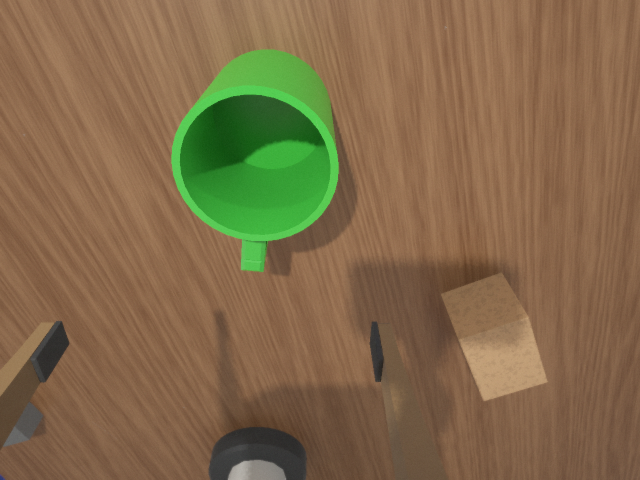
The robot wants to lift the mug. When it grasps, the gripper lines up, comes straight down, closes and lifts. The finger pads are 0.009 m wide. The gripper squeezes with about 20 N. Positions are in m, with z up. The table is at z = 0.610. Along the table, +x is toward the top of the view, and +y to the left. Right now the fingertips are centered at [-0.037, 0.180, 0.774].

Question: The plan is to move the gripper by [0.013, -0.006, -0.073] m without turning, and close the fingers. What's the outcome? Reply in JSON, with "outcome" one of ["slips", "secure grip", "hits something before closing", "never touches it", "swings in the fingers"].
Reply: {"outcome": "never touches it"}

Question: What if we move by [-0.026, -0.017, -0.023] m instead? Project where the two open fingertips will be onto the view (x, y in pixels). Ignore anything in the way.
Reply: [158, 342] and [405, 342]

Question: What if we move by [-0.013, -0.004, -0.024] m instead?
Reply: [117, 314] and [372, 314]

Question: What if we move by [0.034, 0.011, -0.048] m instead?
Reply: [67, 169] and [329, 172]

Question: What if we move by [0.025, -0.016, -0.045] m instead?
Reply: [147, 194] and [404, 196]

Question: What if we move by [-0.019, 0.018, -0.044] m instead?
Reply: [82, 292] and [312, 293]

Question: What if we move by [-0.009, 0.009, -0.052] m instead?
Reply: [107, 261] and [334, 262]

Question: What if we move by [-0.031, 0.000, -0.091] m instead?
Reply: [163, 254] and [347, 255]
